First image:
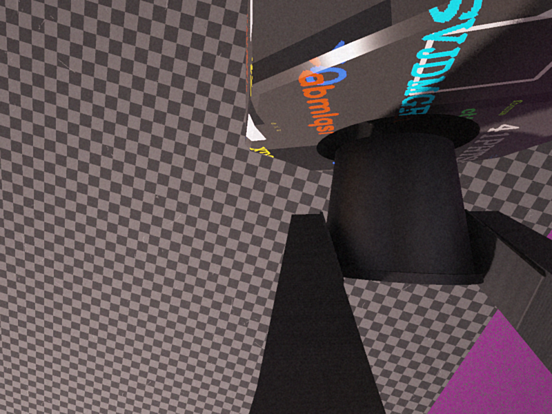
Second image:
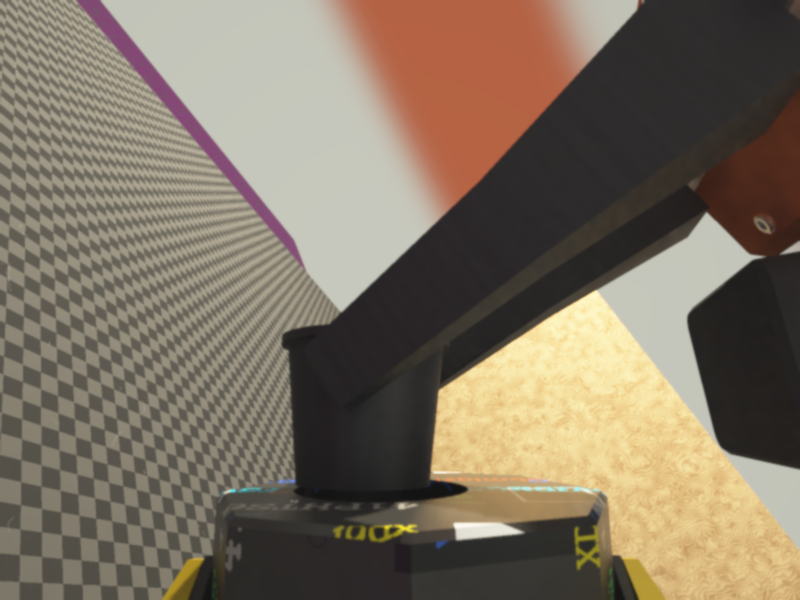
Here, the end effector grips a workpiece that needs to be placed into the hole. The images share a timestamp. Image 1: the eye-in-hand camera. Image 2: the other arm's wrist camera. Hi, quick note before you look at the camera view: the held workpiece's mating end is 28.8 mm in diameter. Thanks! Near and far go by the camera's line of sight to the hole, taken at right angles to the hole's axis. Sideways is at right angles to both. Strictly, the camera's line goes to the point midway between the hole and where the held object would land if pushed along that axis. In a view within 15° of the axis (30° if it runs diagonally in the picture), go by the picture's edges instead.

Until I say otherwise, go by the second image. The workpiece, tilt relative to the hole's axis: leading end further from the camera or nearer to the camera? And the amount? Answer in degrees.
3 deg nearer
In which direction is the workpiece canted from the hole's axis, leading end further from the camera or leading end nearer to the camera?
nearer
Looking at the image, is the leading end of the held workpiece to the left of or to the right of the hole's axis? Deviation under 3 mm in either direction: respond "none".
left
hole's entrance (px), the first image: x=391, y=144
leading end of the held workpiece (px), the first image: x=391, y=152
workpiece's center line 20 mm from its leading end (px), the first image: x=391, y=228
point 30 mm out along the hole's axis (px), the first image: x=397, y=265
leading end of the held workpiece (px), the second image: x=362, y=484
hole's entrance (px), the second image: x=381, y=488
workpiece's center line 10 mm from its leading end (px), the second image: x=364, y=436
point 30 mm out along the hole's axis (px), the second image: x=381, y=350
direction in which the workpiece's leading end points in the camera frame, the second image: [-0.01, 0.97, -0.25]
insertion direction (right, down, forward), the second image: [0.01, 0.98, -0.20]
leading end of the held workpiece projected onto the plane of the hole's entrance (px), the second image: x=362, y=488
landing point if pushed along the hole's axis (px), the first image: x=390, y=149
